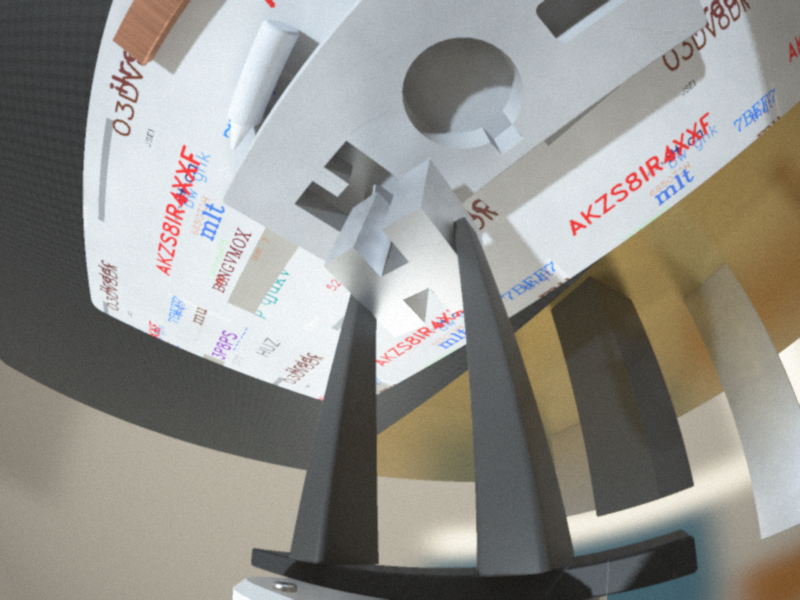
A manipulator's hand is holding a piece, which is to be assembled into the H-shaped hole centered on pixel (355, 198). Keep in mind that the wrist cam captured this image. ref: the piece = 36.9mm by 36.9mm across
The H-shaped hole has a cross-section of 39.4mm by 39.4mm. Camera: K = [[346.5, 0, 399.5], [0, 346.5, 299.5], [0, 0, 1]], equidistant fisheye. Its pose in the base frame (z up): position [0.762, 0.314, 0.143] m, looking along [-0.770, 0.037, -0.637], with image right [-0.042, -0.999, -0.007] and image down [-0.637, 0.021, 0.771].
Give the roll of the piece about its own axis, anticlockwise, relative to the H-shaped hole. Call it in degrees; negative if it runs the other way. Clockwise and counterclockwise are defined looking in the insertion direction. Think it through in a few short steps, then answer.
Across its leading end, its midline runs from (381, 240) to (457, 197)
Matched to the H-shaped hole, that would run from (387, 245) to (452, 190)
So it's rolled about 11° clockwise
Answer: -11
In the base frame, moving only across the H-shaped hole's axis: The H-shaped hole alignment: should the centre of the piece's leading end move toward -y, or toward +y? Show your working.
Move to the right ≈ -26.0 mm, along [-0.12, -0.99, 0.00]
Move further from the camera ≈ 2.4 mm, along [-0.99, 0.12, 0.00]
y: -26.0 × -0.99 + 2.4 × 0.12 = 26.0 mm
Answer: +y
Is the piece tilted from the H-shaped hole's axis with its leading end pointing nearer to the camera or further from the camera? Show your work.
Leading end at (417, 219)
30 mm back along its center line: (408, 265)
If it were straight, that would be at (420, 274)
The difference has a component of 7.6 px nearer to the camera
At about 2.16 px/mm, that's 7.6 / 2.16 = 3.5 mm
Its rear end leans asin(3.5 / 30) = 7° that way, so its leading end points further from the camera
Answer: Further
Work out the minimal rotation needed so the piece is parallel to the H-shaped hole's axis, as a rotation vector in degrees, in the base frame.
[7, -8, 0]
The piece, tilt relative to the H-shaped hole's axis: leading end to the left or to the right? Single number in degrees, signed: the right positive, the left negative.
8
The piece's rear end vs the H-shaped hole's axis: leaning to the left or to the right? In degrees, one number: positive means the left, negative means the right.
8
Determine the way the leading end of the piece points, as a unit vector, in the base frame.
[-0.13, -0.12, -0.98]
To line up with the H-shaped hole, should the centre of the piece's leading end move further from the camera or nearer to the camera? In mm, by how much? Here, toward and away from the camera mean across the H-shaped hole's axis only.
Further, 2.4 mm
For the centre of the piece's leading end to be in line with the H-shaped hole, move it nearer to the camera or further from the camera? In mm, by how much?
Further, 2.4 mm
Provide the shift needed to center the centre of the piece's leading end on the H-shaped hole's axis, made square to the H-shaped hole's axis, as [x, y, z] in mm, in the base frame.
[0.9, 26.1, 0.0]
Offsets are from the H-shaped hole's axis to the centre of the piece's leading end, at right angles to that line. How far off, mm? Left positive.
-26.0 mm
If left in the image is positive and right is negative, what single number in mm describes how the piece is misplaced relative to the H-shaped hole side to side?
-26.0 mm
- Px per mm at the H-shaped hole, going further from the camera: 1.9
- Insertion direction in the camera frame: [0.01, -0.77, 0.64]
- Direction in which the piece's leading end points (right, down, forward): [0.14, -0.68, 0.72]
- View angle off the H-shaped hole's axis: 34°
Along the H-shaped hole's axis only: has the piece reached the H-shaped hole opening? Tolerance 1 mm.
No
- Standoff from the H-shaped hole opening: 15.4 mm
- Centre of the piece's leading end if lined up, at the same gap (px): (351, 220)
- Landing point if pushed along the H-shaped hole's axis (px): (416, 198)
